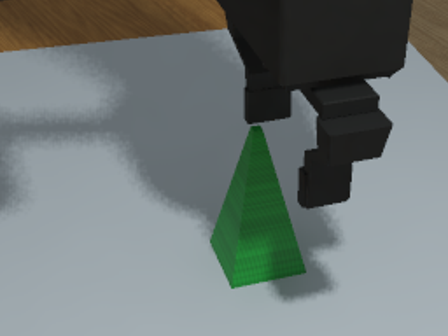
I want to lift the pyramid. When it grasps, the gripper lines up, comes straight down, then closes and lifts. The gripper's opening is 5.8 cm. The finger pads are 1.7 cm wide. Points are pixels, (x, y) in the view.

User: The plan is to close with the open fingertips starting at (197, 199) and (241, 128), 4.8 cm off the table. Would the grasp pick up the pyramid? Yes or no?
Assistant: No
